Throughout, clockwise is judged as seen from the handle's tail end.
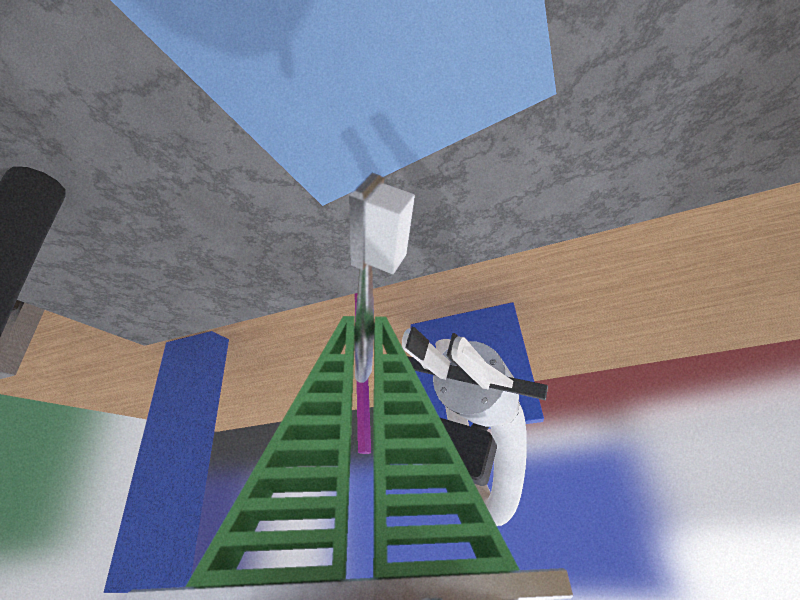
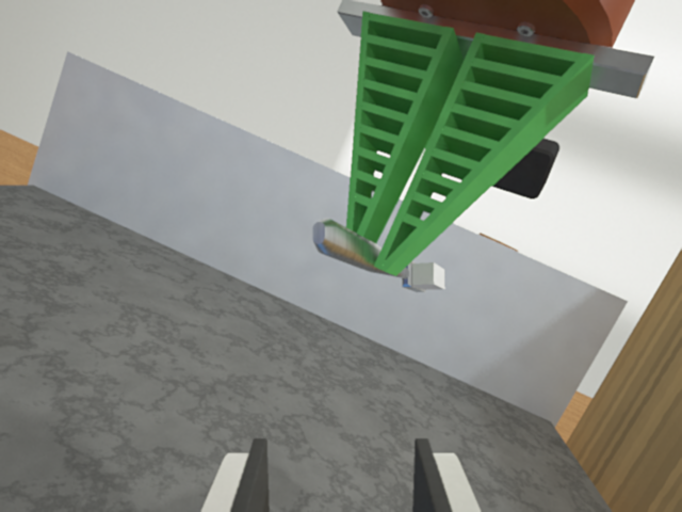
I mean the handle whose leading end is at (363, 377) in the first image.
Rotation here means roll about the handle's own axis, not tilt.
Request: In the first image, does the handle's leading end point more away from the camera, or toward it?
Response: Away

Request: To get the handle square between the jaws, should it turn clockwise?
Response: No
